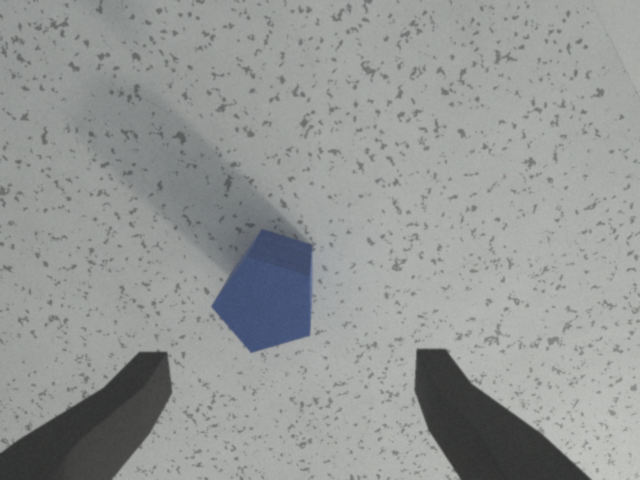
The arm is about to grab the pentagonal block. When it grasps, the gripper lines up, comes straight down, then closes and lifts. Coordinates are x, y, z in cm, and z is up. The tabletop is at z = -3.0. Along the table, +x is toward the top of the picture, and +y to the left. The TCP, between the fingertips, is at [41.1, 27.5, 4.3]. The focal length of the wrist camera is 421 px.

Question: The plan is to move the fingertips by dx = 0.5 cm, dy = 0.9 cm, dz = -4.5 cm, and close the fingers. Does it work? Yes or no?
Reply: Yes

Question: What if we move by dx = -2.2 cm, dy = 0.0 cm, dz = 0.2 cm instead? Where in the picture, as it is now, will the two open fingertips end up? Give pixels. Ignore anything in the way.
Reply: [173, 434] and [411, 432]

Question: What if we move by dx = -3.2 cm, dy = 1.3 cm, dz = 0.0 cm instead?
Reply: [141, 455] and [371, 453]

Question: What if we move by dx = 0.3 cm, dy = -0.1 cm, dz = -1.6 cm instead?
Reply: [187, 340] and [408, 337]

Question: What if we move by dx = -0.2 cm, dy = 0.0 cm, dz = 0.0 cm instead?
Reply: [170, 377] and [414, 375]
